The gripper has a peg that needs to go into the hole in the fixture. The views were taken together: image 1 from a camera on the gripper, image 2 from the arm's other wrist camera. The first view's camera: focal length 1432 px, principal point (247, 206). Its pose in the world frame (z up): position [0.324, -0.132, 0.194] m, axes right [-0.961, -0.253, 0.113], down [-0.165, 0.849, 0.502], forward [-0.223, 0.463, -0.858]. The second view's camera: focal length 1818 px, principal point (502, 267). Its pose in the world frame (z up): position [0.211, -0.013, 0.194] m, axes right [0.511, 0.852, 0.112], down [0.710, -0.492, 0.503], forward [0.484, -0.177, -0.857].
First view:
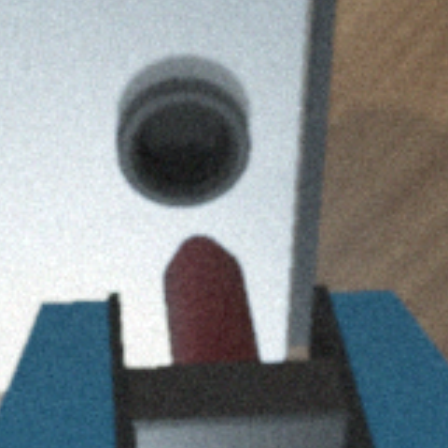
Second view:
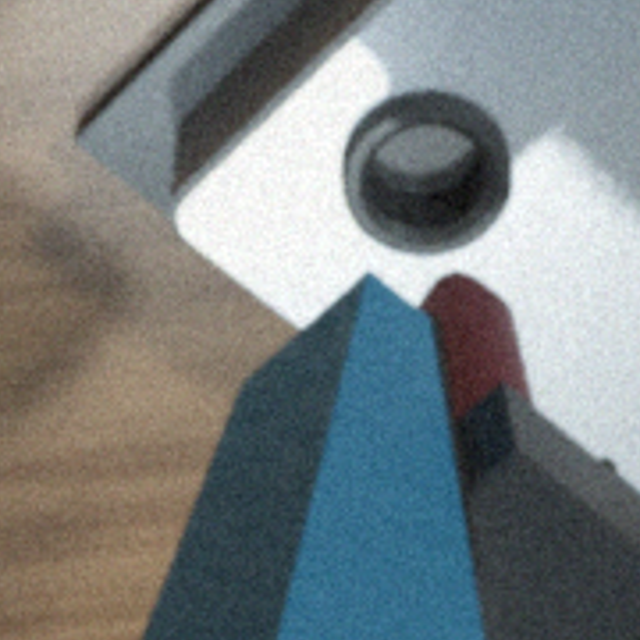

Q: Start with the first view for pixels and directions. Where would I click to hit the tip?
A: (198, 252)
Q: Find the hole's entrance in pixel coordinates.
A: (184, 151)
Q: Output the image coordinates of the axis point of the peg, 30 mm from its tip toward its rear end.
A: (224, 413)
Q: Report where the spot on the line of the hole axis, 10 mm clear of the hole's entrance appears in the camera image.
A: (190, 189)
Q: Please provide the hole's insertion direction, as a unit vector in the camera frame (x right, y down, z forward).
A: [-0.11, -0.50, 0.86]
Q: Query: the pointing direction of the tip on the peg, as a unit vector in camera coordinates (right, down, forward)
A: [-0.11, -0.50, 0.86]
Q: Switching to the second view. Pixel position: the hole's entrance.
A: (428, 183)
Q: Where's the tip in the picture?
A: (455, 295)
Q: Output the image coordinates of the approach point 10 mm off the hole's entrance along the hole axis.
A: (436, 231)
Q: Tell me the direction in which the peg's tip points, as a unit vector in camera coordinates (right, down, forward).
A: [-0.11, -0.50, 0.86]
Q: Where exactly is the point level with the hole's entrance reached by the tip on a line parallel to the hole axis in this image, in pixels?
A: (435, 178)
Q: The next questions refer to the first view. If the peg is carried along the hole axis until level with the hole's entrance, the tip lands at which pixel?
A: (183, 158)
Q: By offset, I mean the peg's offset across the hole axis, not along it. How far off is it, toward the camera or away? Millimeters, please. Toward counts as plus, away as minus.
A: -1.0 mm
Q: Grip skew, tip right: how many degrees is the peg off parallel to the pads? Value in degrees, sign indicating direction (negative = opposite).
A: 0
